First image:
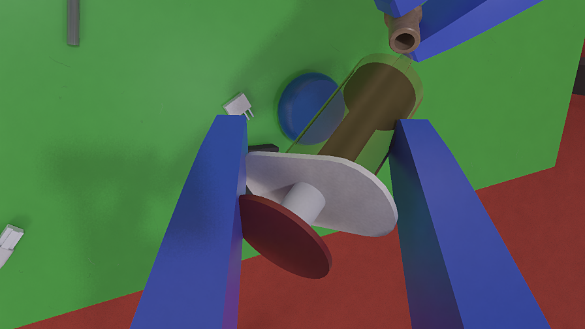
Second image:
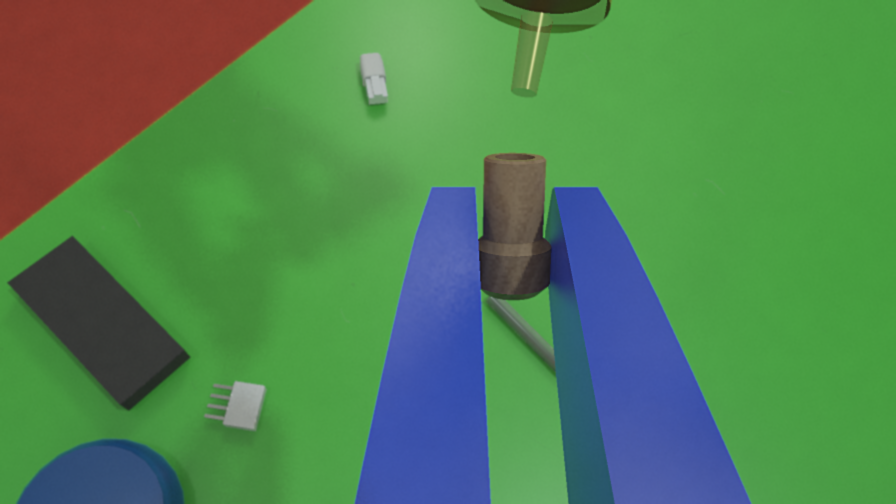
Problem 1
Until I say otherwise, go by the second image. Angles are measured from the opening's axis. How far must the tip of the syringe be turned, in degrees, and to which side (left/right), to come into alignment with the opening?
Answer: 8 degrees, right
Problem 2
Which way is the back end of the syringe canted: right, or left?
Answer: It's canted right.
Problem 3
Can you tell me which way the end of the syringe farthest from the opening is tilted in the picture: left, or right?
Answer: Right
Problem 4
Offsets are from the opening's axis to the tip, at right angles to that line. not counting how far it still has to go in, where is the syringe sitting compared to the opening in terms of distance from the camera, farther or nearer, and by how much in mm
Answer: nearer, 1 mm
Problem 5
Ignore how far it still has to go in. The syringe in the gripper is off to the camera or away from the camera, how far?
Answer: To the camera, 1 mm.
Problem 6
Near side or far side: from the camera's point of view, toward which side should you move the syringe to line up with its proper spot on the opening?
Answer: Far side
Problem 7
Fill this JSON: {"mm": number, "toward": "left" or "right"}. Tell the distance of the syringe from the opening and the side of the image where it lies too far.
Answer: {"mm": 1, "toward": "right"}
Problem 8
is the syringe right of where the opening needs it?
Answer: yes
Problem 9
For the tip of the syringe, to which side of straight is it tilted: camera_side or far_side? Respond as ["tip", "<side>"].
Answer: ["tip", "camera_side"]
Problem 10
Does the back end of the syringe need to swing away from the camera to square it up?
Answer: No
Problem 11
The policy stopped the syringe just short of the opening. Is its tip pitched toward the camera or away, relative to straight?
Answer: Its tip is pitched toward the camera.
